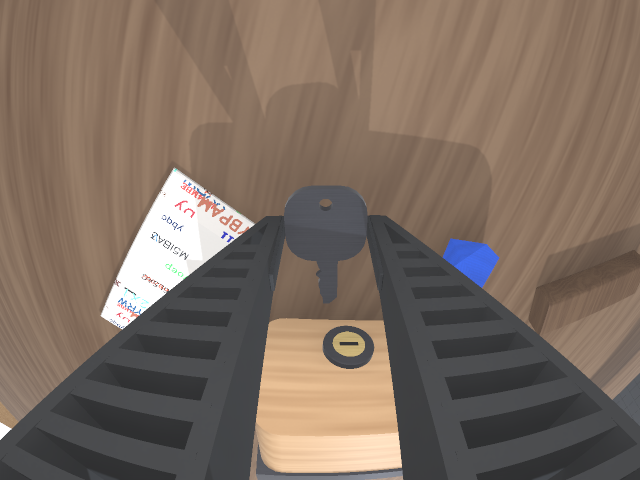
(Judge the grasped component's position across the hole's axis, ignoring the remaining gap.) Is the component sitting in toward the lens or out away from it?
in
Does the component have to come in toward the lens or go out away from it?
out
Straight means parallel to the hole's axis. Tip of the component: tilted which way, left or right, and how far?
5° to the right
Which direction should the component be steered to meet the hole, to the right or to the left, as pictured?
It should be steered to the right.
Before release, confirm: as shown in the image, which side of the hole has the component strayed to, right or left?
Left
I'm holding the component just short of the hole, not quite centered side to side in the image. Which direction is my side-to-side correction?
Rightward.
